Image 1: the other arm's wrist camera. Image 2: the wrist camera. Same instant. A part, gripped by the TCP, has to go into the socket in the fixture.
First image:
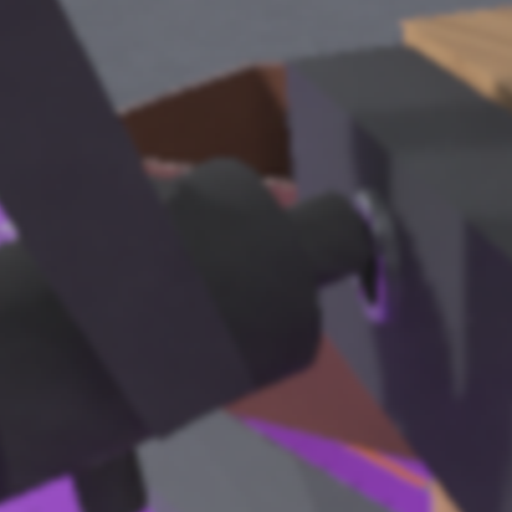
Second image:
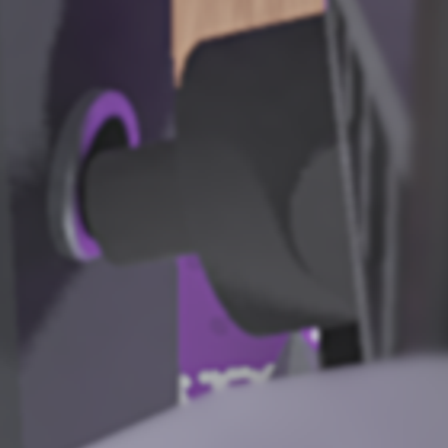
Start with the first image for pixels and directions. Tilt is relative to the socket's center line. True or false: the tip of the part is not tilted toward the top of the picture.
False
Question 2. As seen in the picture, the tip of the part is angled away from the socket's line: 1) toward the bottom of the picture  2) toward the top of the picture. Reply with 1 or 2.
2
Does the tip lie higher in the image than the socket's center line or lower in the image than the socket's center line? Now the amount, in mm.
Higher, 4 mm
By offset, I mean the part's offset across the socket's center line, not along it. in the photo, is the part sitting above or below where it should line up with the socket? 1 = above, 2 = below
1
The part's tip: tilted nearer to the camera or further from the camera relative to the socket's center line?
Further
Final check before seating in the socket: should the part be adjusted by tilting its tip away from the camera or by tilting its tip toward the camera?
It should be adjusted by tilting its tip 15° toward the camera.
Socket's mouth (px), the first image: (365, 259)
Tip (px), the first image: (345, 230)
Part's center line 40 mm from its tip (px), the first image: (36, 358)
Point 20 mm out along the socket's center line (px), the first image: (194, 285)
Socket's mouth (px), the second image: (105, 176)
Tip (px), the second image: (109, 210)
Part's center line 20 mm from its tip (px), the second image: (325, 168)
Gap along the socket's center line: 2 mm
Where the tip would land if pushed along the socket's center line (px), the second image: (90, 206)
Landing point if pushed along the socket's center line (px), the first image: (360, 228)
